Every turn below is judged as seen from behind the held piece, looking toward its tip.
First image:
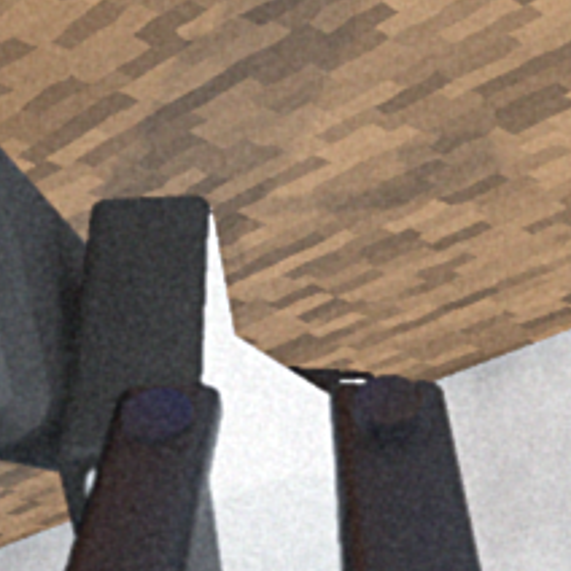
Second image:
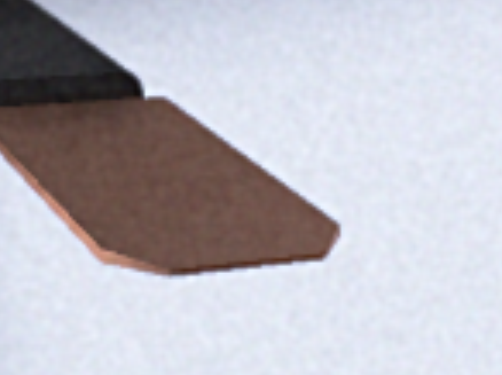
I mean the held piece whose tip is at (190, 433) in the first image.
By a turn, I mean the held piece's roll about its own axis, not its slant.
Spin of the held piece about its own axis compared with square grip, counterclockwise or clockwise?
Counterclockwise
